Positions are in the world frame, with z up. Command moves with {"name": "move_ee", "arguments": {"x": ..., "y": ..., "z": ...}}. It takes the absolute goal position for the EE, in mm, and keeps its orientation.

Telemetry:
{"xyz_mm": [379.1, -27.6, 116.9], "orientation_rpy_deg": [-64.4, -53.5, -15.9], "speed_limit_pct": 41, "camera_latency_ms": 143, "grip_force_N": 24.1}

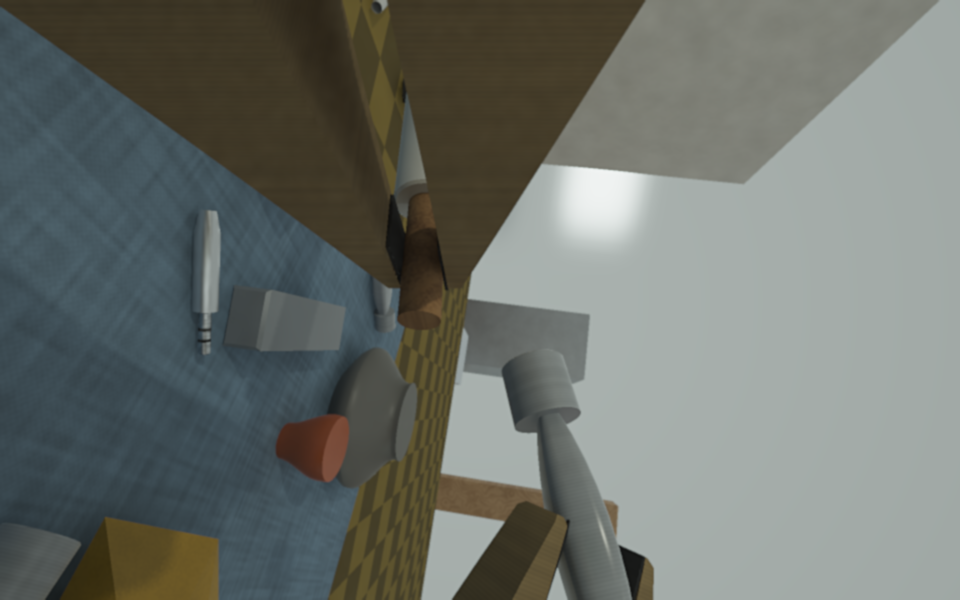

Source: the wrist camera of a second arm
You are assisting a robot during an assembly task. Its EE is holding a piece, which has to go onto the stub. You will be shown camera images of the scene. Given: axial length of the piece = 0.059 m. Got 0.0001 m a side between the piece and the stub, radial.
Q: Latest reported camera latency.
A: 143 ms
